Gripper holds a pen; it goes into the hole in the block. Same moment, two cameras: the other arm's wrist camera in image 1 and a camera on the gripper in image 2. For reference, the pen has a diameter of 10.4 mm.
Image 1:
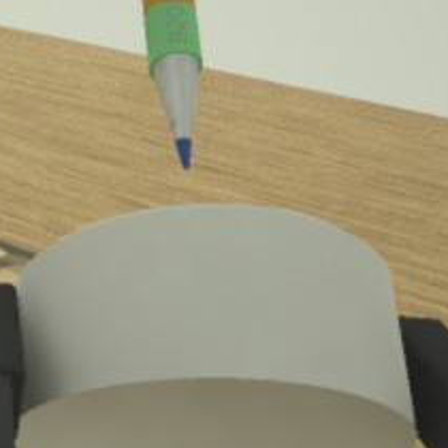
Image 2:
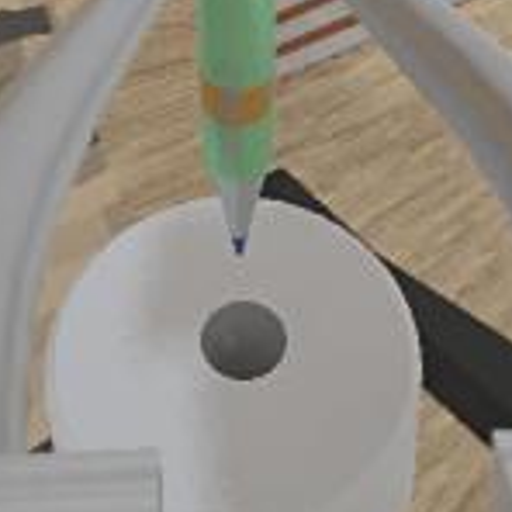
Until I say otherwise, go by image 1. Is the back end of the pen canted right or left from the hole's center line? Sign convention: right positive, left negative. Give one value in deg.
-2.6

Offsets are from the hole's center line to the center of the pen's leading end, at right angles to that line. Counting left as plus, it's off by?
1.7 mm

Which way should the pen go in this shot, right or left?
It should go right.
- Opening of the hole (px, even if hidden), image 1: x=203, y=287
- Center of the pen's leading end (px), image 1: x=186, y=168
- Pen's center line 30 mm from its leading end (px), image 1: x=172, y=39
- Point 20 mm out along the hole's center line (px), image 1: x=197, y=187
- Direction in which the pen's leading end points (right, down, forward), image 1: [-0.01, 0.89, -0.47]
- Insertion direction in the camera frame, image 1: [-0.06, 0.87, -0.49]
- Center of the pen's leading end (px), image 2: x=239, y=252
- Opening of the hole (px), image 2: x=243, y=339
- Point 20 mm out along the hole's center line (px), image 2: x=241, y=259
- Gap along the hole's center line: 23.9 mm
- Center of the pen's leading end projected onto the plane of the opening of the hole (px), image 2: x=242, y=349
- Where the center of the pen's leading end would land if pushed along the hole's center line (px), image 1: x=192, y=285

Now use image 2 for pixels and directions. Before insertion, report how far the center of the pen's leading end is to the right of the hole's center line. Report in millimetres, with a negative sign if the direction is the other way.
-0.2
